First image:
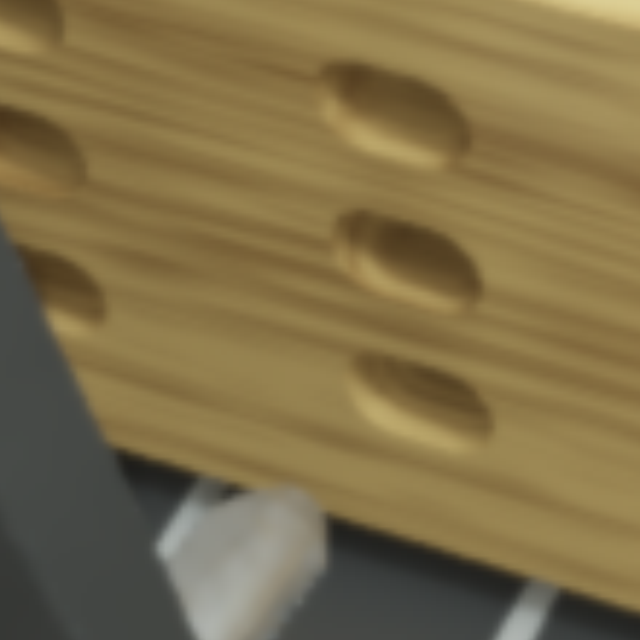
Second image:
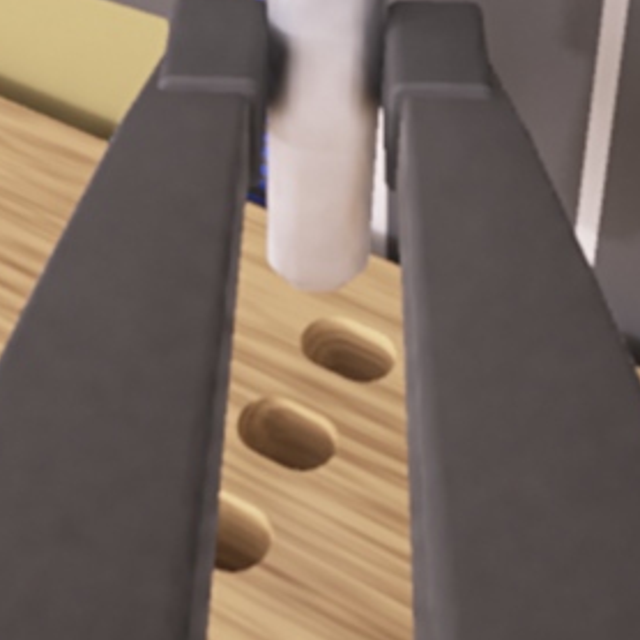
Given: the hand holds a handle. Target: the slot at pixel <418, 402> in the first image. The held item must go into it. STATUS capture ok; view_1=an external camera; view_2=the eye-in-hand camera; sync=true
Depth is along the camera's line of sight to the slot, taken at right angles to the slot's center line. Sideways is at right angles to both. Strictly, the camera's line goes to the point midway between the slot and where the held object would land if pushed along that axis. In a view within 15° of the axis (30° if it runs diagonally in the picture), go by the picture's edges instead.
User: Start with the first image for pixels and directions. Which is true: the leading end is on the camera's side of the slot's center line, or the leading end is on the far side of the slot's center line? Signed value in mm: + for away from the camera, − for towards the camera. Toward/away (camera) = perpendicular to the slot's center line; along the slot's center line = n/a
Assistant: -8.2
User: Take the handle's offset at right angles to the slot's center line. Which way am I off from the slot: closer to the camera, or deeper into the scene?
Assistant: Closer to the camera.
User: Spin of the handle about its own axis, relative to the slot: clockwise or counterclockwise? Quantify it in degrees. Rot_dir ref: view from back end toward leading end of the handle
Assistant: Counterclockwise, 28.8 deg
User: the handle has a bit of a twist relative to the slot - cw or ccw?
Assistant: ccw
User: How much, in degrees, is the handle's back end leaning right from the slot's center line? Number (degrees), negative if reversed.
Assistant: -2.4
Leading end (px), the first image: (285, 510)
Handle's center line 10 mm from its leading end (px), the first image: (224, 592)
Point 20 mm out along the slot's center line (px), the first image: (311, 564)
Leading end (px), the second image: (317, 276)
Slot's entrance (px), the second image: (347, 348)
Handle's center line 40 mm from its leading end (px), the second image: (327, 21)
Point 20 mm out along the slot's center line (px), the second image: (352, 246)
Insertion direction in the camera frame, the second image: [-0.01, 0.79, 0.61]
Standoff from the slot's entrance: 22.8 mm
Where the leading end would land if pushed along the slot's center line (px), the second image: (314, 394)
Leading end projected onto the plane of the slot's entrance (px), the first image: (411, 324)
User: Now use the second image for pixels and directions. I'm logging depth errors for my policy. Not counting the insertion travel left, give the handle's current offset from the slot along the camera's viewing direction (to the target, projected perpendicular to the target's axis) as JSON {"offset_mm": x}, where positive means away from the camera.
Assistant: {"offset_mm": -8.2}
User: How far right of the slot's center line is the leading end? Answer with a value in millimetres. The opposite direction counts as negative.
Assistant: -4.3
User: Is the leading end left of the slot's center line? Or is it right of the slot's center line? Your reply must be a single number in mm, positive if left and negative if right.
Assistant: 4.3
